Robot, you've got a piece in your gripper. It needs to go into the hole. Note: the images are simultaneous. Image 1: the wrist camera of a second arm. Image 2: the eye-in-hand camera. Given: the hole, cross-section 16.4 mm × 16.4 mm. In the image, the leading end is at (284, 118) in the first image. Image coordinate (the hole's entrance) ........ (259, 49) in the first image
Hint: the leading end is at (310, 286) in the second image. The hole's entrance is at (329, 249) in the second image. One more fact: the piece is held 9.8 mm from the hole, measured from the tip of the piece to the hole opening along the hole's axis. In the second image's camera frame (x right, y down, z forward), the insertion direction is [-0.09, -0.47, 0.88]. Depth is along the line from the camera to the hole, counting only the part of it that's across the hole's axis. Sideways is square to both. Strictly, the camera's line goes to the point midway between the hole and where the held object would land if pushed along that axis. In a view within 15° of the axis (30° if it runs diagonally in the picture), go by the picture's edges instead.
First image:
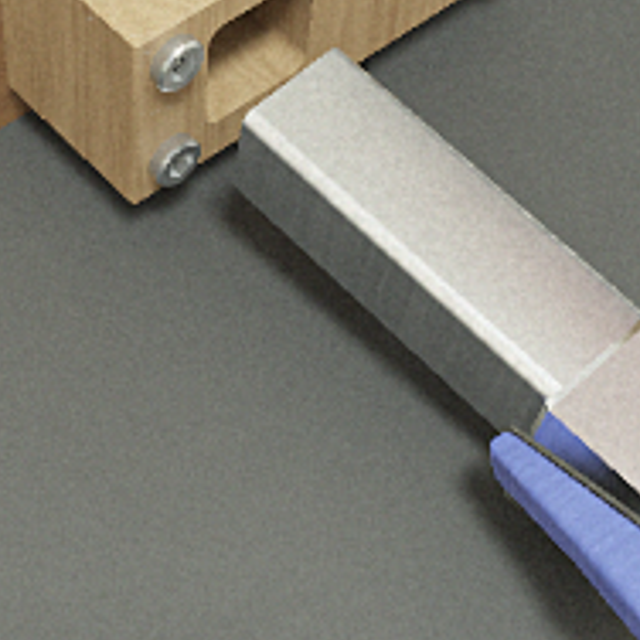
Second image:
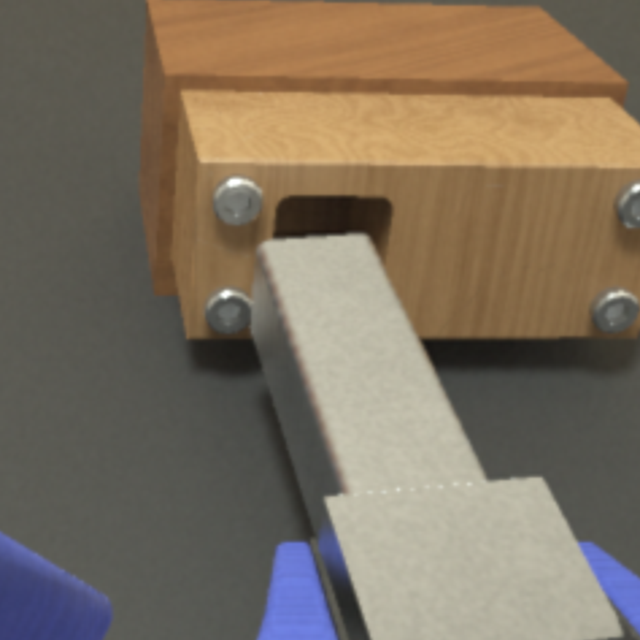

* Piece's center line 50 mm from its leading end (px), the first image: (606, 406)
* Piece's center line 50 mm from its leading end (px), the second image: (425, 578)
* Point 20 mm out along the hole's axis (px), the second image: (361, 322)
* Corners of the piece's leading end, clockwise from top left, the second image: (255, 241), (373, 233), (361, 328), (249, 337)
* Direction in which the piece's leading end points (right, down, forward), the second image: [-0.15, -0.57, 0.81]
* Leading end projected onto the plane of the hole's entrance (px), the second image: (297, 252)
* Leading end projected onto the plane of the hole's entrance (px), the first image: (230, 70)

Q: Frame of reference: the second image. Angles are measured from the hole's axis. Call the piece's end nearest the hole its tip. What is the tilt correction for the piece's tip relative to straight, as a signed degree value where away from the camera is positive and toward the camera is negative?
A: +8°

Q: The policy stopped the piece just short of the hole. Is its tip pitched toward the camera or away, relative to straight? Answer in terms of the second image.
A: Its tip is pitched toward the camera.

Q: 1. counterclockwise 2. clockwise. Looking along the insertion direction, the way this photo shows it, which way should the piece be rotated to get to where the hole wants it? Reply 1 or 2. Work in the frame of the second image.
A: 2

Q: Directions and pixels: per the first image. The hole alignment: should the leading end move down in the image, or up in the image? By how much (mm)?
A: Up, 4.0 mm
